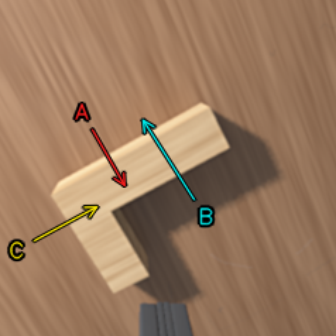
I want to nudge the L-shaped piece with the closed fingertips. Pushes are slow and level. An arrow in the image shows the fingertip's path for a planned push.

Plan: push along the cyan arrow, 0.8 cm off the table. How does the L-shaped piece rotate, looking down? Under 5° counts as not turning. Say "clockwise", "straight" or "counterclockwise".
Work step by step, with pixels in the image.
The push goes from (194, 199) to (143, 120).
In the image, it goes mostly up.
The center of mass is at (129, 191).
The push's line passes right of the center of mass.
Pushing up, right of the center of mass, turns it counterclockwise.
Answer: counterclockwise
